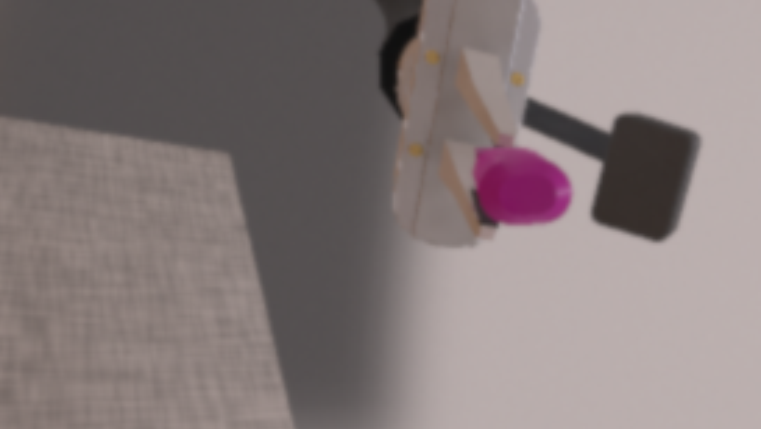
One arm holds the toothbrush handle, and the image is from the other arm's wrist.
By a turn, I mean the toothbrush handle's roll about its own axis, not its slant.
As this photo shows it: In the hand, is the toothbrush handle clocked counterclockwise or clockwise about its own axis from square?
counterclockwise

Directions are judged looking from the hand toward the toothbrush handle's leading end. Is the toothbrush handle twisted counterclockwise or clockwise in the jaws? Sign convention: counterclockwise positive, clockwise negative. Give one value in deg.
-15

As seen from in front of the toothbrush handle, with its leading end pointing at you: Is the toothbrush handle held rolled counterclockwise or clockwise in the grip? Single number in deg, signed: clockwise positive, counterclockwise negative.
-15
